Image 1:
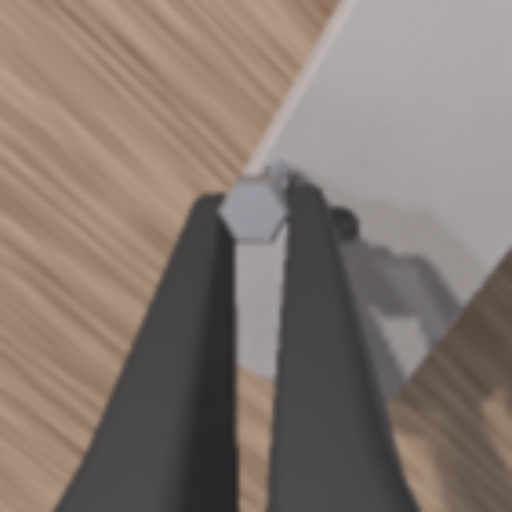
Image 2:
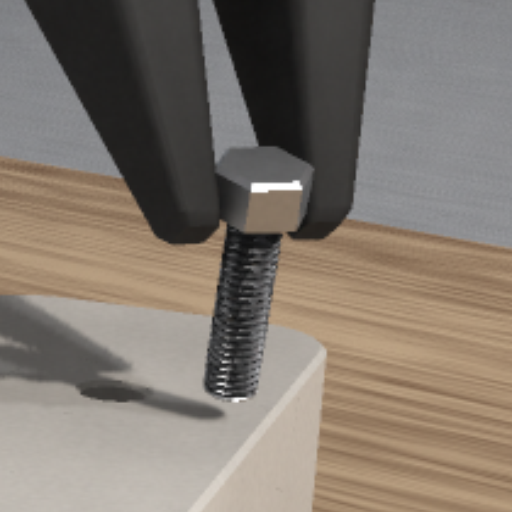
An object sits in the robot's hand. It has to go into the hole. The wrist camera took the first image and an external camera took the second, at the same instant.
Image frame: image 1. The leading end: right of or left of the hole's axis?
Left
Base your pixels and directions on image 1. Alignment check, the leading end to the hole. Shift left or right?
Right
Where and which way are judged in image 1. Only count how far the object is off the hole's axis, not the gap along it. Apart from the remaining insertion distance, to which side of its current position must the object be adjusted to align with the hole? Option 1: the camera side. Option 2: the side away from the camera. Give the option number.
2
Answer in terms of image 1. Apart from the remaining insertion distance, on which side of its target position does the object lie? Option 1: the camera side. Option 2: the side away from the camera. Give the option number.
1
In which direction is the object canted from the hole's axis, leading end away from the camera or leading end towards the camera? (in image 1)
Away
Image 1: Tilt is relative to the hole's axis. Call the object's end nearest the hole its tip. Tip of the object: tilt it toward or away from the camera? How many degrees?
Toward, 15°
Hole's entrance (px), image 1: (339, 226)
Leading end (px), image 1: (279, 177)
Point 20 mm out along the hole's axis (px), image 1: (323, 300)
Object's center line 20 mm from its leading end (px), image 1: (256, 208)
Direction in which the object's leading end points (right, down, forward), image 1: [0.08, -0.27, 0.96]
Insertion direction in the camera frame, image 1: [0.10, -0.52, 0.85]
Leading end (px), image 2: (229, 388)
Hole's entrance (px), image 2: (113, 390)
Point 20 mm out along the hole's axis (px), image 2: (127, 183)
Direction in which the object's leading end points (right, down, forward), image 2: [-0.03, 0.85, 0.52]
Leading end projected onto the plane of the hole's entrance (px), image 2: (227, 420)
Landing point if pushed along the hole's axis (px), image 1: (282, 168)
